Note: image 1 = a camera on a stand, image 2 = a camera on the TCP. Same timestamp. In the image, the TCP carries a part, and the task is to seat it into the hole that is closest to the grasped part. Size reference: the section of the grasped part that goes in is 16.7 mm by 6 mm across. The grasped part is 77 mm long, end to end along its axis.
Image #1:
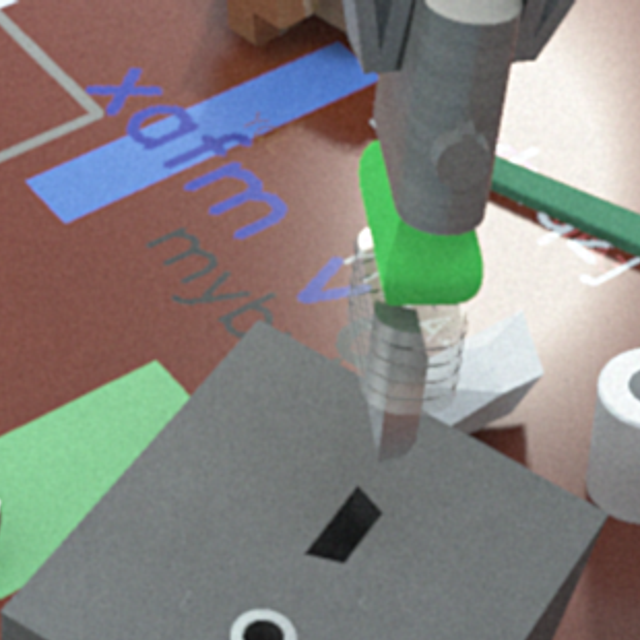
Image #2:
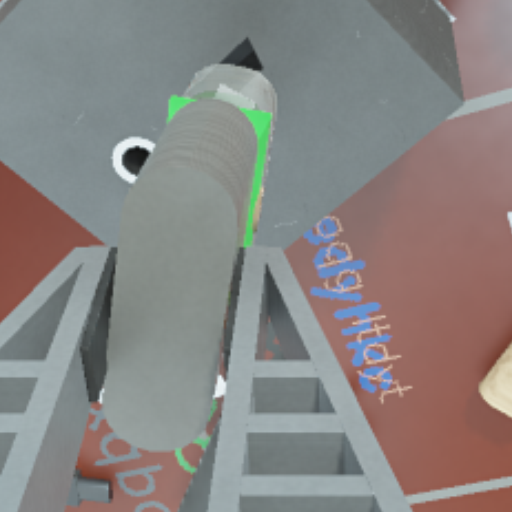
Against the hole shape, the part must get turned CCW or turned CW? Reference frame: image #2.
CW
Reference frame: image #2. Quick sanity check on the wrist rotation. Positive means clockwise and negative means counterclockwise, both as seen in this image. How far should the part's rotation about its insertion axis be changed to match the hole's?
36.4°
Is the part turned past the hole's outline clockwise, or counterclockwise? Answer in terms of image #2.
counterclockwise
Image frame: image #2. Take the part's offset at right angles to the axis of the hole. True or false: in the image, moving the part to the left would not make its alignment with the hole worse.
True
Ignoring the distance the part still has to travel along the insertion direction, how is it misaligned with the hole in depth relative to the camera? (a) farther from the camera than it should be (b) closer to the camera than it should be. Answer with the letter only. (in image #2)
b
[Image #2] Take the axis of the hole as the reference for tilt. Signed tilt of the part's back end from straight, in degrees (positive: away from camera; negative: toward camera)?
-11.5°
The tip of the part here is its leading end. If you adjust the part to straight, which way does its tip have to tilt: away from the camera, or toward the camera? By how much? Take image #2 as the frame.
Toward the camera, 11.5 degrees
